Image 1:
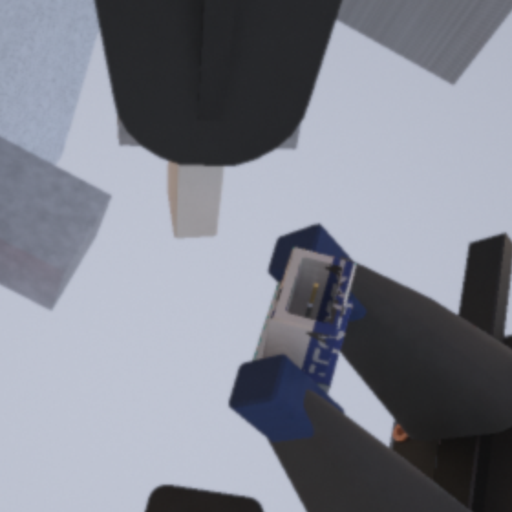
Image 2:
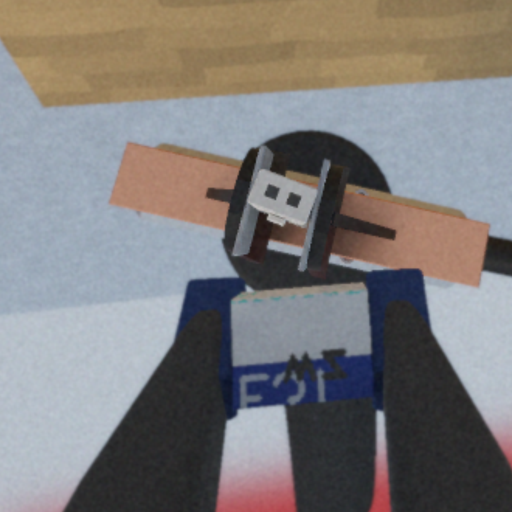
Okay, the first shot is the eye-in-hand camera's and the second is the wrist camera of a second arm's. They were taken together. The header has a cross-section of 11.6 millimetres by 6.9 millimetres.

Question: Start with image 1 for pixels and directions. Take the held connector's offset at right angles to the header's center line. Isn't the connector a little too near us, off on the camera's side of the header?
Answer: No
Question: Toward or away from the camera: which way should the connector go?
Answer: Toward the camera
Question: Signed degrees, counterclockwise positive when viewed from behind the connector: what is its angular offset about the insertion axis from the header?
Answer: +24
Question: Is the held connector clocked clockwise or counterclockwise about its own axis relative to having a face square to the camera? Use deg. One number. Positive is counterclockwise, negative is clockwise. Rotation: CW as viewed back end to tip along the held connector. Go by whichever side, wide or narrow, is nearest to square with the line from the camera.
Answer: 10
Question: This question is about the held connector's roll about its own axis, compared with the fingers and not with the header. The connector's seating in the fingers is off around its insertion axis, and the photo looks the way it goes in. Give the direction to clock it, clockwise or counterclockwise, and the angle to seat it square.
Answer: clockwise, 7°
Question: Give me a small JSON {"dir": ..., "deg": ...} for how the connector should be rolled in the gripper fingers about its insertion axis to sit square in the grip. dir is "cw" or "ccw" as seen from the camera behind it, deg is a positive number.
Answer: {"dir": "cw", "deg": 7}
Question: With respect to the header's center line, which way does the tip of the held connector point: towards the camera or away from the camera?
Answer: Towards
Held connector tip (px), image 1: (191, 211)
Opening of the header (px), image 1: (314, 289)
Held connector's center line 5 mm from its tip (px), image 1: (193, 187)
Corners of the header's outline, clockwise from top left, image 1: (301, 256), (344, 267), (328, 323), (284, 312)
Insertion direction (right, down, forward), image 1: [0.00, 0.51, 0.86]
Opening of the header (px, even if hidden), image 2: (307, 323)
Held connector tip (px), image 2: (282, 195)
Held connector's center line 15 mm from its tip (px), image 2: (284, 200)
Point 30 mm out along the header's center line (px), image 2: (312, 304)
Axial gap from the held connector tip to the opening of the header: 6 mm
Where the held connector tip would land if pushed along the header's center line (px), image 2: (280, 194)
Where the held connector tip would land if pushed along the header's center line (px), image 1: (190, 238)
